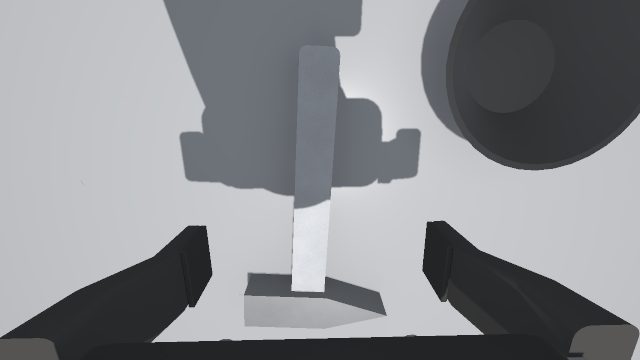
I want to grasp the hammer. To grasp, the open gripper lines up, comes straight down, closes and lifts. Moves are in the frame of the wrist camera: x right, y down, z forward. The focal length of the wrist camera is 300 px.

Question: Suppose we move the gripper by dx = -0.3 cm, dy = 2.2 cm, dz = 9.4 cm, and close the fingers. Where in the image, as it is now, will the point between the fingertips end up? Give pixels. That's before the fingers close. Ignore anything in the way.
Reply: [314, 249]

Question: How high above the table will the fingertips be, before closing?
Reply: 0.5 cm

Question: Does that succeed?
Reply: Yes
